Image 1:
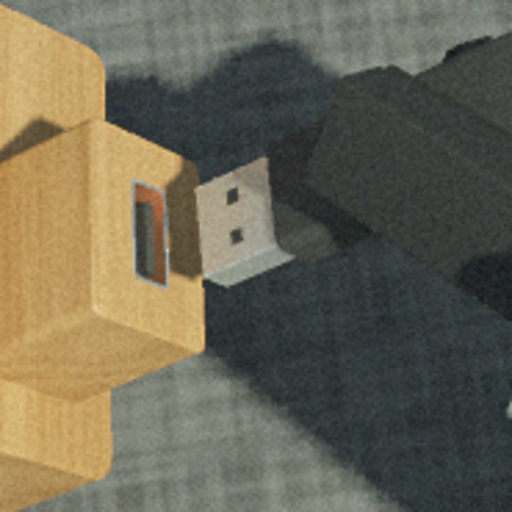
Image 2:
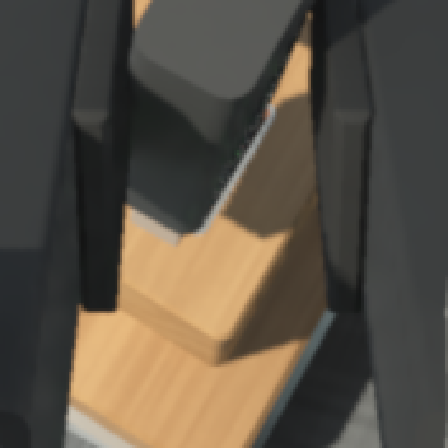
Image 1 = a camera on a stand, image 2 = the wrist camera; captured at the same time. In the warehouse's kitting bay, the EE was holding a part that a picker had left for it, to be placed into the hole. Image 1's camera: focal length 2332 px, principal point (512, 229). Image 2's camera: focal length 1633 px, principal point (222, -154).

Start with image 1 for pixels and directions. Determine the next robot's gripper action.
Swing the part's rear end 3 deg closer to the camera, pivoting on its tip. Roll it 2 deg clockwise, as seen from its rear end. Move the part 3 mm up in the image and 2 mm farther from the camera. Then guide it straight in.

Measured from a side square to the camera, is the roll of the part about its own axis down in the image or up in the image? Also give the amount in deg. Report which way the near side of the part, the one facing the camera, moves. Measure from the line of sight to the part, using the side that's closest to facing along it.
31 deg up

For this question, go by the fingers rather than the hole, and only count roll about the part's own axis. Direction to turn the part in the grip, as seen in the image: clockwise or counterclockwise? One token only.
counterclockwise

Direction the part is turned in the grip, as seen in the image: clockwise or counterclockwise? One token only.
clockwise
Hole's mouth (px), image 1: (149, 233)
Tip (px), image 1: (210, 237)
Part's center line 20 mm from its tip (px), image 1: (342, 179)
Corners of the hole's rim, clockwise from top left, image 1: (133, 180), (163, 194), (166, 287), (135, 274)
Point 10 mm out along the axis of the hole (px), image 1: (209, 206)
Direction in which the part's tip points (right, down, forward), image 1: [-0.82, 0.34, 0.46]
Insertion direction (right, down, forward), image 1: [-0.80, 0.33, 0.50]
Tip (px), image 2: (188, 170)
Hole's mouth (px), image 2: (211, 155)
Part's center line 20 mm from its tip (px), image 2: (205, 109)
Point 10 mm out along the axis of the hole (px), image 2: (214, 128)
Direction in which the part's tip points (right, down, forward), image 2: [-0.08, 0.40, 0.91]
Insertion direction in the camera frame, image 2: [-0.03, 0.40, 0.92]
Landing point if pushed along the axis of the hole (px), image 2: (187, 195)
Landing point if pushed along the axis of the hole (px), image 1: (150, 264)

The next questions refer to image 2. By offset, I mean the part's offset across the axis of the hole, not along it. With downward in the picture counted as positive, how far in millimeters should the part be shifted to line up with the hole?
-4 mm

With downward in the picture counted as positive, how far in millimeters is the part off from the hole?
+4 mm
